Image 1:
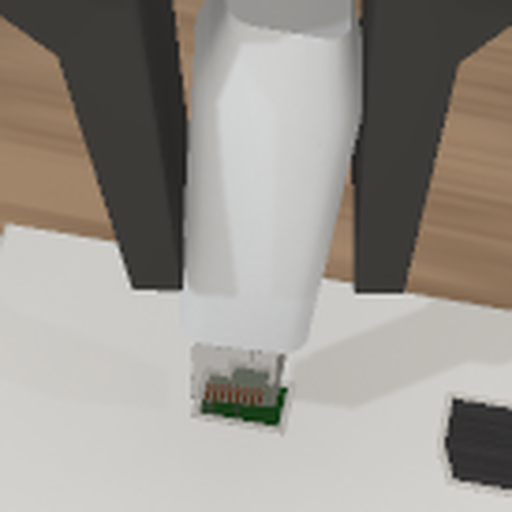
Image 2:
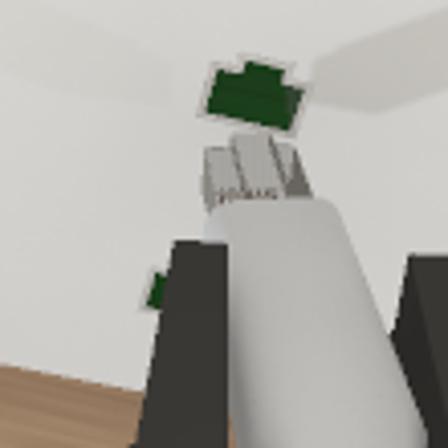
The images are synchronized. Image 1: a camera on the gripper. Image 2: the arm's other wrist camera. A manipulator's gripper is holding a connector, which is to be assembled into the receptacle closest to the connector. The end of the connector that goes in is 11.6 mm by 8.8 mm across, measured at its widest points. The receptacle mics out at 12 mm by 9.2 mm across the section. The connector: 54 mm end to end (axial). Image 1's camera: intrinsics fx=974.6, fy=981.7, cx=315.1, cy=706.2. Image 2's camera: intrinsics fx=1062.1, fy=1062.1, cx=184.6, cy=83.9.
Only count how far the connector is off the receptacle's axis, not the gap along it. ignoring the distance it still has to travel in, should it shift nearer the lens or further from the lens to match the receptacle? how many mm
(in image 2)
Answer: nearer the lens, 4.2 mm
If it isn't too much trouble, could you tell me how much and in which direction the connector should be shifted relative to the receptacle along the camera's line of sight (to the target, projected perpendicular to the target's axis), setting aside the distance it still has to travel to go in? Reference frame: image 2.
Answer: 4.2 mm toward the camera
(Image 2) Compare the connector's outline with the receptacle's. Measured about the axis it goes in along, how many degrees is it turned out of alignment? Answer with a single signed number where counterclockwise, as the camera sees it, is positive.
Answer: +11.2 degrees
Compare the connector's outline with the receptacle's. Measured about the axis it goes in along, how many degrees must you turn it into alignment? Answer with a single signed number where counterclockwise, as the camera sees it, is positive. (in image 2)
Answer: -11.2 degrees
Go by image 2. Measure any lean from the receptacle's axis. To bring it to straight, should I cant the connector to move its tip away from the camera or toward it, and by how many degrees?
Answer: Tip away from the camera, 1.8°
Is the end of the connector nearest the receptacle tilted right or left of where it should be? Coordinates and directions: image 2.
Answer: left
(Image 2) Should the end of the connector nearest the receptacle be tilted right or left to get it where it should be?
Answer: right
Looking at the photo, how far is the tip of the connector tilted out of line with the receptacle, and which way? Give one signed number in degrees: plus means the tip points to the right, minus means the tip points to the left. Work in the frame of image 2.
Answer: -8.8°
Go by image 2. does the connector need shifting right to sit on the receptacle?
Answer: yes
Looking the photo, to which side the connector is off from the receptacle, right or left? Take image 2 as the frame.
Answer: Left
